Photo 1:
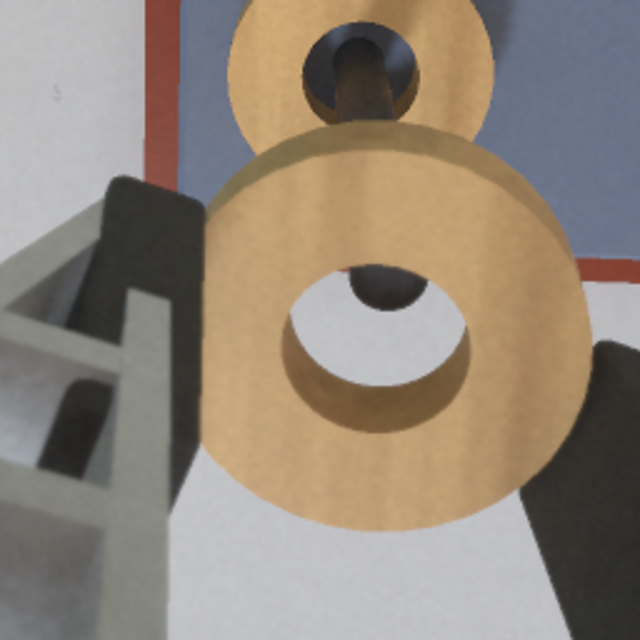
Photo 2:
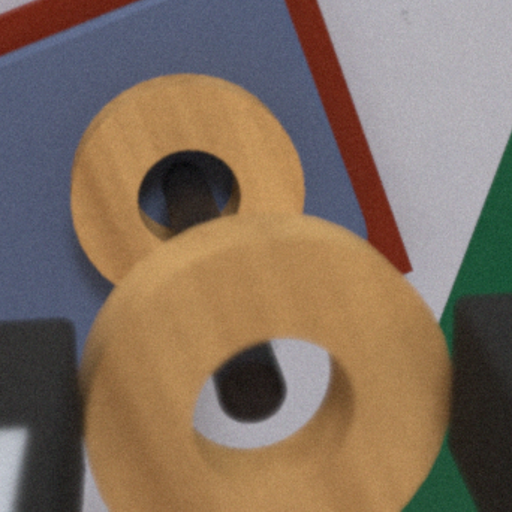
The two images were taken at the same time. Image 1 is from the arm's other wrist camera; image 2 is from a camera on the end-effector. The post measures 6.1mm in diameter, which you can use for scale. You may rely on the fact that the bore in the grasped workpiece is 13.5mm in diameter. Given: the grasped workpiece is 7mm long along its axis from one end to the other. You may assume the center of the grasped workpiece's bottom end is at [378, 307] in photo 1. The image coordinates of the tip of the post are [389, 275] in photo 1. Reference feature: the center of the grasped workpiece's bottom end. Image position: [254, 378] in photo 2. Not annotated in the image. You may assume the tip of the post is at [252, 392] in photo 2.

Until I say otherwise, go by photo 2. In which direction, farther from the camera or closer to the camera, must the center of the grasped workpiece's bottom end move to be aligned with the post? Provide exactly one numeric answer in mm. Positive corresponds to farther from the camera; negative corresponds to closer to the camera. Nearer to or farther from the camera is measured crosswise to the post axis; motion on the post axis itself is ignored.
2.1

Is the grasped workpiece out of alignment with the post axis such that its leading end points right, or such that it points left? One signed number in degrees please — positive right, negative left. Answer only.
-5

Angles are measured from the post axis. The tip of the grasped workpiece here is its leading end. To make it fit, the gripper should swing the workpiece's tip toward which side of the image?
Right
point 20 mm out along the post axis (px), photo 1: [409, 419]
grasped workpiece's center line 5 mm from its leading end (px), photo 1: [376, 339]
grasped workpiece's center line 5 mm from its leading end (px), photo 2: [269, 405]
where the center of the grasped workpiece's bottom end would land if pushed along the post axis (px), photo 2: [252, 370]
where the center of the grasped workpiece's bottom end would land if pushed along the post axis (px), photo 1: [377, 299]

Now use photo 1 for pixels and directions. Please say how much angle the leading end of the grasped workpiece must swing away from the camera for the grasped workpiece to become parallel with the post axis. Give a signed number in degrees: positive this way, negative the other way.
-1
